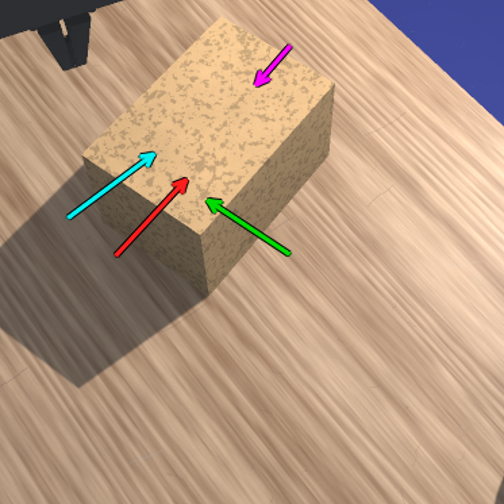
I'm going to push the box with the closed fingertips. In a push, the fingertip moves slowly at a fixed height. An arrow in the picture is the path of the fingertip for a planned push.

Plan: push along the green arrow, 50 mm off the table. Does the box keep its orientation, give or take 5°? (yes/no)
no
